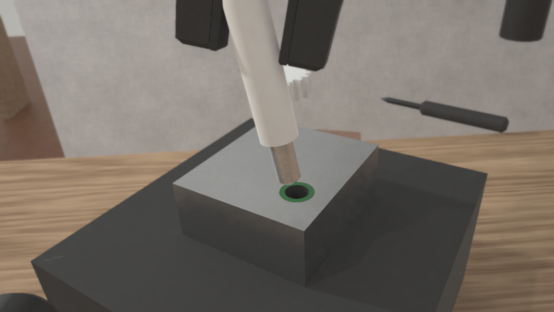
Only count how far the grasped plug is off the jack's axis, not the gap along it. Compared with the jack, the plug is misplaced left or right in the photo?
Left
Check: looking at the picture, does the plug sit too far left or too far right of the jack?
Too far left
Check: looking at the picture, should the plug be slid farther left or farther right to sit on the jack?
Farther right
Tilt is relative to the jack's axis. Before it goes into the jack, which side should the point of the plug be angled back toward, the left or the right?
It should be angled back toward the left.
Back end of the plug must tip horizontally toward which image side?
Right
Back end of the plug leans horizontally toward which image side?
Left
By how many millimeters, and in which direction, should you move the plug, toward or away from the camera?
8.3 mm away from the camera
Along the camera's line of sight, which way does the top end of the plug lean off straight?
Away from the camera
